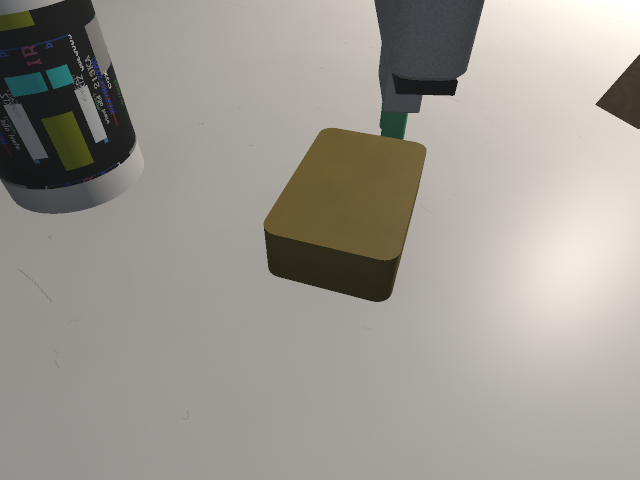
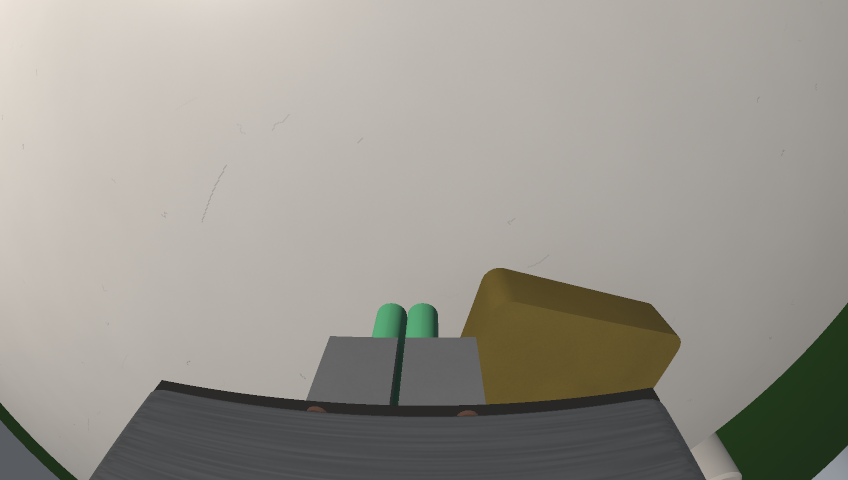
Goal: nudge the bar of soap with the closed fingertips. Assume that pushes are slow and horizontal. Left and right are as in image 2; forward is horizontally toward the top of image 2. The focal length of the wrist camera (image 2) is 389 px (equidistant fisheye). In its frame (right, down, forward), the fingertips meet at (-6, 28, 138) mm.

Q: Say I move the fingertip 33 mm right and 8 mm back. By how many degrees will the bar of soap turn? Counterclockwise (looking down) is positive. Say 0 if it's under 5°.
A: 0
